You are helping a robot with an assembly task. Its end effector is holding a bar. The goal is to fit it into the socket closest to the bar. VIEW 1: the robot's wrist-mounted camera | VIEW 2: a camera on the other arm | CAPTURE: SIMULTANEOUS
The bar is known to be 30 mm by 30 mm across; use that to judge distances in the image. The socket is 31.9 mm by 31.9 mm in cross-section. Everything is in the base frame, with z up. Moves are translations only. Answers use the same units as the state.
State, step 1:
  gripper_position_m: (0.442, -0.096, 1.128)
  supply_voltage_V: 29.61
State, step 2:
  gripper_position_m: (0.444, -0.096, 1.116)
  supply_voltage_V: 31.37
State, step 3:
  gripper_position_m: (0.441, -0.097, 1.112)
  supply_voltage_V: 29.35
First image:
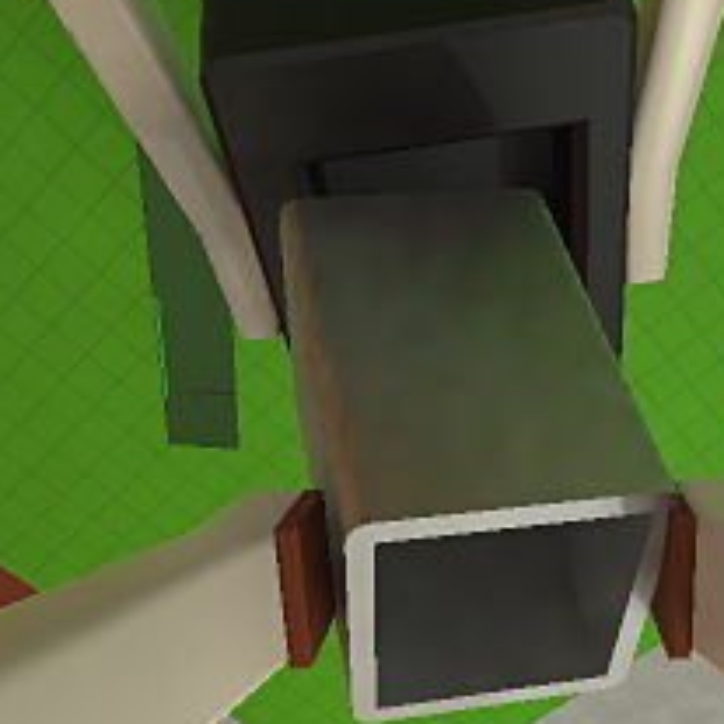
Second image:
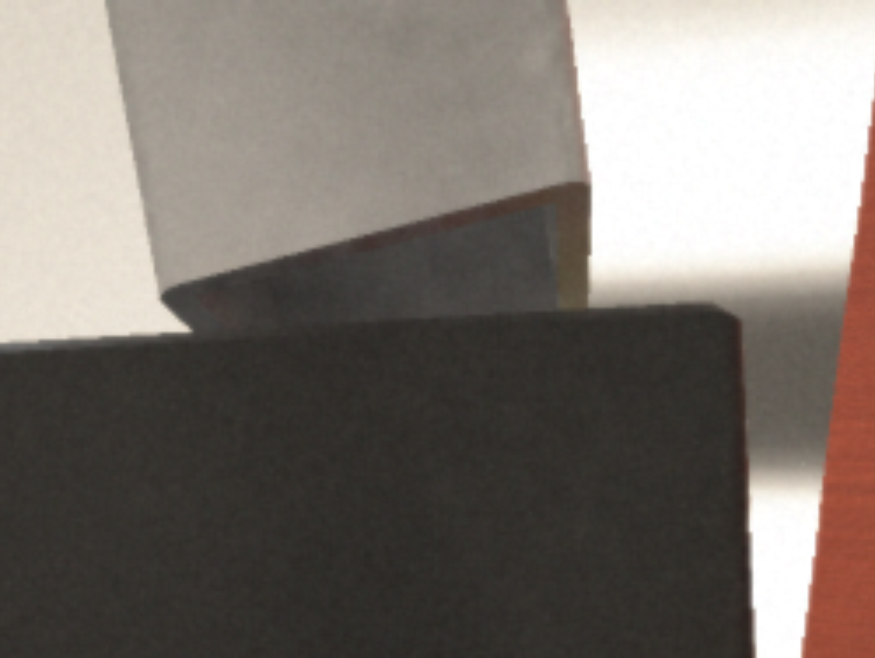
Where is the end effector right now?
(0.441, -0.097, 1.112)

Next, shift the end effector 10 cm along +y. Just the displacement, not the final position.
(0.000, 0.100, 0.000)

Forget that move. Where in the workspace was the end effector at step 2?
(0.444, -0.096, 1.116)
